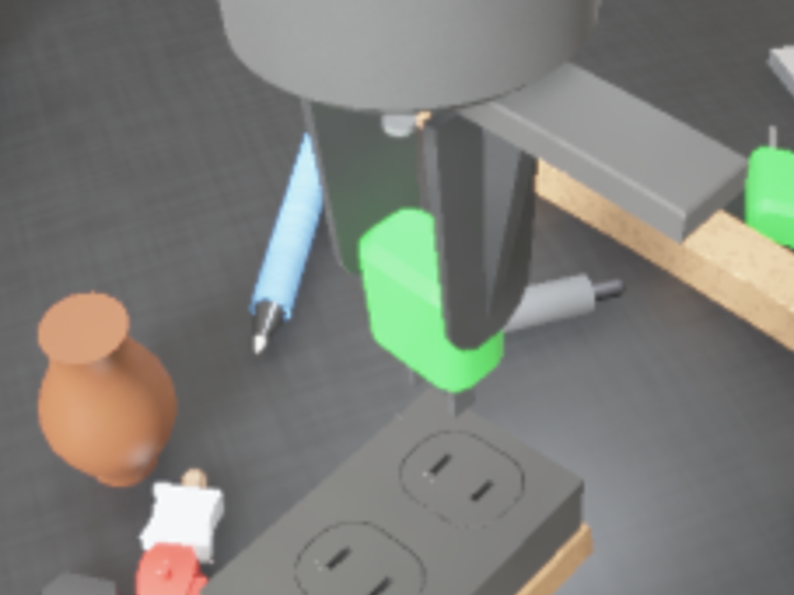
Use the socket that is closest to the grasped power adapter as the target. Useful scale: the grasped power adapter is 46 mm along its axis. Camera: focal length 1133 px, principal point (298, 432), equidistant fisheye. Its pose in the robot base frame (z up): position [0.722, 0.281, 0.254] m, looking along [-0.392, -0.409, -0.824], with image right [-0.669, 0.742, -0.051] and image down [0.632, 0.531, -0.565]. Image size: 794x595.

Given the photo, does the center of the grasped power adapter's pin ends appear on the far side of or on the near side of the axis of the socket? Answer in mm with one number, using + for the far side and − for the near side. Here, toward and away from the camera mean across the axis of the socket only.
8

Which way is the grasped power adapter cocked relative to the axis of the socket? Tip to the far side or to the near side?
Far side

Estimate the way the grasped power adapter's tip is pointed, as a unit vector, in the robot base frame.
[-0.04, 0.11, -0.99]

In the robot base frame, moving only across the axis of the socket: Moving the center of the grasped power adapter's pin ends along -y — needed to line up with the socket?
No

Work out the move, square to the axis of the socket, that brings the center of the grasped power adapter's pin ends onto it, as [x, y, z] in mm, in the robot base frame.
[4.0, 6.8, 1.1]

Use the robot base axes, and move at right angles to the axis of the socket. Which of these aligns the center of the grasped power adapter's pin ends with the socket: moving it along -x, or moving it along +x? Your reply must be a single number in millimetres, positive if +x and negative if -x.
4
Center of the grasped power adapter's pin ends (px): (442, 394)
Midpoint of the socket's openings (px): (461, 477)
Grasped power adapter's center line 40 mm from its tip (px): (429, 267)
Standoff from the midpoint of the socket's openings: 21 mm
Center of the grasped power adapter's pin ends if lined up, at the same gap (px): (456, 418)
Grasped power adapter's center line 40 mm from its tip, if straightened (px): (428, 258)
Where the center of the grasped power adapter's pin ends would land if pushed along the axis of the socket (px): (448, 453)
